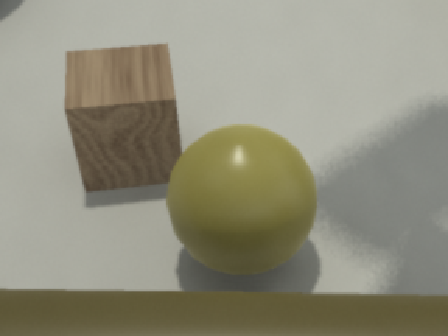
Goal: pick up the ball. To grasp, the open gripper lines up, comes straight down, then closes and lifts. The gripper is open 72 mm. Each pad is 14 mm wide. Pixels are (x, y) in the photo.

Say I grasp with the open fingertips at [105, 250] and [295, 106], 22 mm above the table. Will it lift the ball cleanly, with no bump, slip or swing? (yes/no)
yes
